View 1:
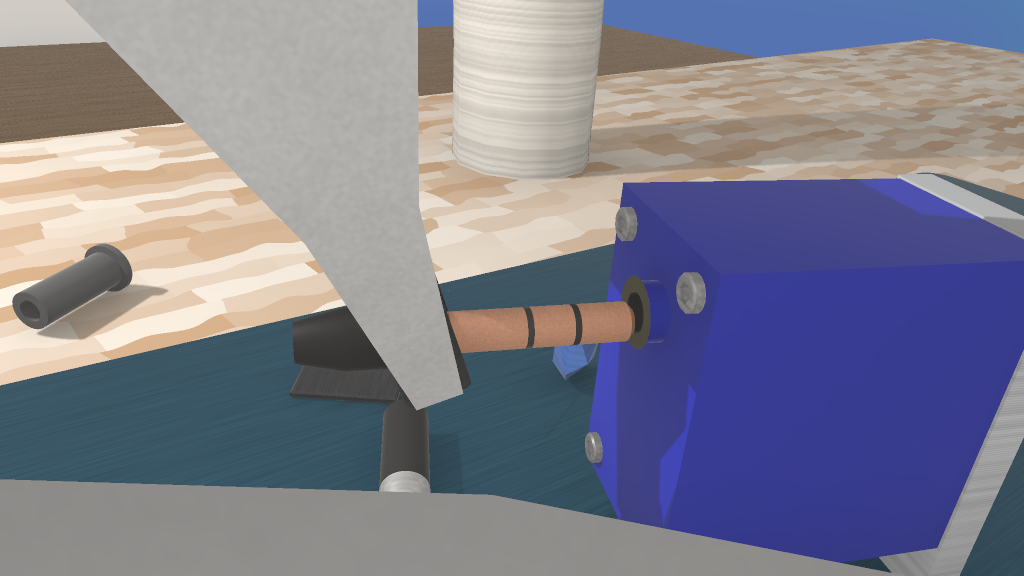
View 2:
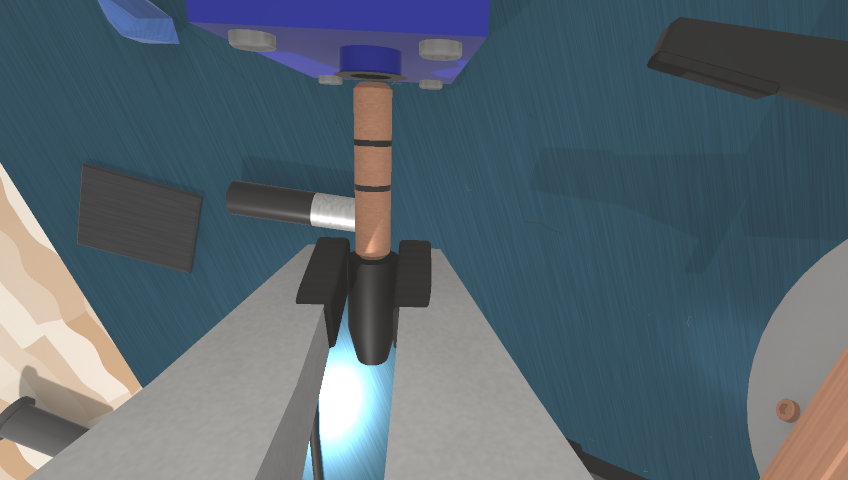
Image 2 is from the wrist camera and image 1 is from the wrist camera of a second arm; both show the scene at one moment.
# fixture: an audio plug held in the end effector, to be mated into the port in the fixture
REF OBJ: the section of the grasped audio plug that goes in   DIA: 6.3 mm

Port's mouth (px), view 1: (635, 312)
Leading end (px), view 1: (629, 320)
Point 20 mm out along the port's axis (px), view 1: (512, 319)
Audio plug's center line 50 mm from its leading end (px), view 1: (303, 342)
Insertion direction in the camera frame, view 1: [0.97, -0.05, 0.23]
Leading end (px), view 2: (373, 83)
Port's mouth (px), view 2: (370, 76)
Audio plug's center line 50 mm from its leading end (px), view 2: (372, 350)
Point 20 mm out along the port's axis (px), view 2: (370, 199)
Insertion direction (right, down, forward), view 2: [0.04, -0.96, -0.28]
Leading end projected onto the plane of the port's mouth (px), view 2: (373, 77)
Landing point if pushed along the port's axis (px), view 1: (634, 320)
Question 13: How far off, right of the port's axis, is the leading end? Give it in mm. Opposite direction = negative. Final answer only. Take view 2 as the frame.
0
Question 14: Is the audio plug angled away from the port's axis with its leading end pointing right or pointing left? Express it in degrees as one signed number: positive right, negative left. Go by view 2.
0
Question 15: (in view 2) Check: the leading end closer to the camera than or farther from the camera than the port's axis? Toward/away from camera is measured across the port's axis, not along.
Farther
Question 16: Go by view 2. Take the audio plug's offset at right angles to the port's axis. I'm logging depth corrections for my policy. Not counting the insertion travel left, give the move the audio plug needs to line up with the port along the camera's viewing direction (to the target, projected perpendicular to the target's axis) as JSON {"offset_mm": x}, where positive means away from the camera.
{"offset_mm": -1}
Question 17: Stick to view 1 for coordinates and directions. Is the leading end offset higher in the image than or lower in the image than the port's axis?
Lower
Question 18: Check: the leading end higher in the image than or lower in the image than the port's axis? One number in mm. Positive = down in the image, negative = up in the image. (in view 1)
1
